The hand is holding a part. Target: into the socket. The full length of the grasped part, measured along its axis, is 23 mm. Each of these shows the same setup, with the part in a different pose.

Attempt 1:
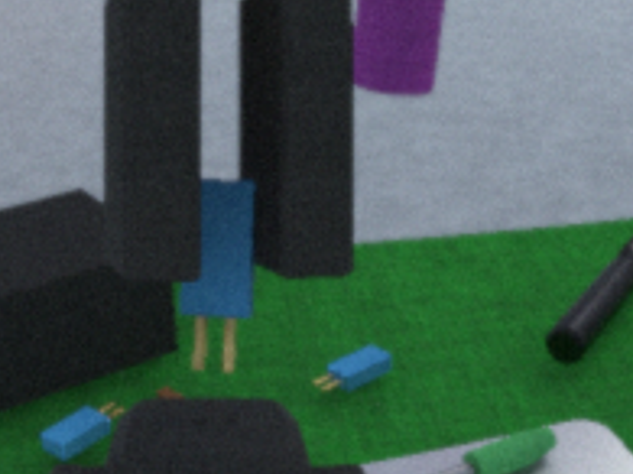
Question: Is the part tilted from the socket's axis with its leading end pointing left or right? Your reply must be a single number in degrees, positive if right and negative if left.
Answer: -3.1
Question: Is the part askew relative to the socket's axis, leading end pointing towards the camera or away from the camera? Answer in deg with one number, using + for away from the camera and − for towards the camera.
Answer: -9.8
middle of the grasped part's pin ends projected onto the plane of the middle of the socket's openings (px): [213, 427]

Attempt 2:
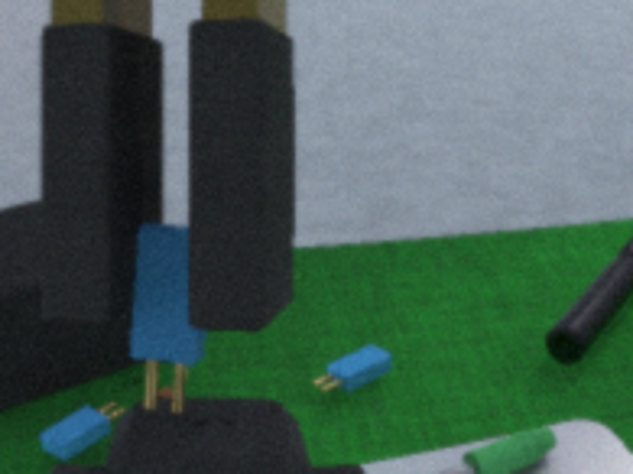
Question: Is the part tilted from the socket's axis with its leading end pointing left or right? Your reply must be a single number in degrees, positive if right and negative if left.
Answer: -4.1
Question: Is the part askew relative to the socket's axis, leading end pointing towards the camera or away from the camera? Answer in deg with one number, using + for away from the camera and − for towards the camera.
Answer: 0.6
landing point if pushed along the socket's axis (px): [164, 419]

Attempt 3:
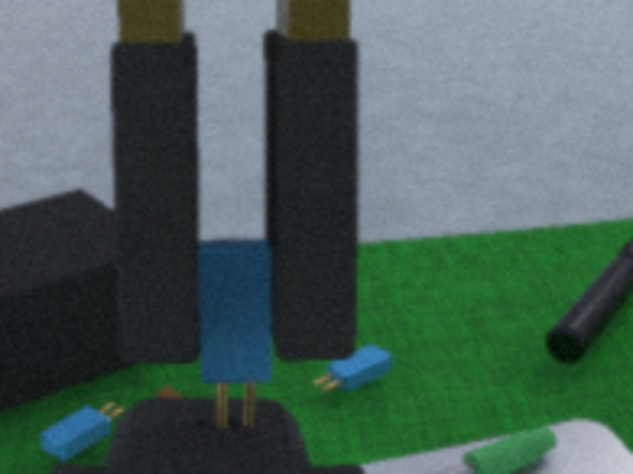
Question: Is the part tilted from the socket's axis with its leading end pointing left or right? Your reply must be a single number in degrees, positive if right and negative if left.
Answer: 0.7
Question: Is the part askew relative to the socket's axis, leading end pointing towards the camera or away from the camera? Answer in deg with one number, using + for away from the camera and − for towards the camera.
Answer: 8.9
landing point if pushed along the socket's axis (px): [236, 427]

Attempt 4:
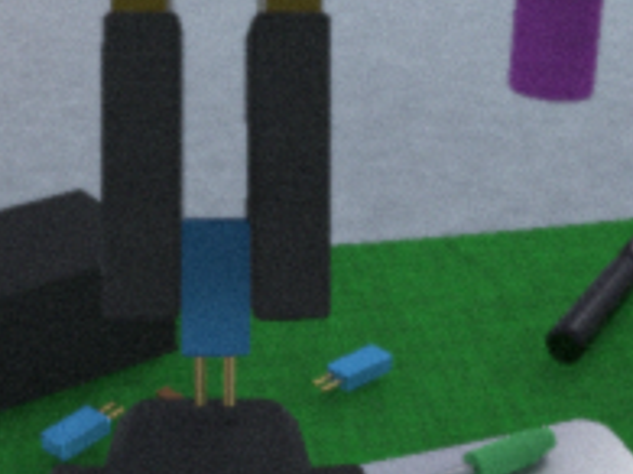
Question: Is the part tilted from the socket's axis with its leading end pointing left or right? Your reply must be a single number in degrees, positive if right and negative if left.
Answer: 0.0
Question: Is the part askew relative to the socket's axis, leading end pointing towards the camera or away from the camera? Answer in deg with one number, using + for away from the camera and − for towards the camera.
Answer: 0.0
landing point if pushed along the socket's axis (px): [215, 421]
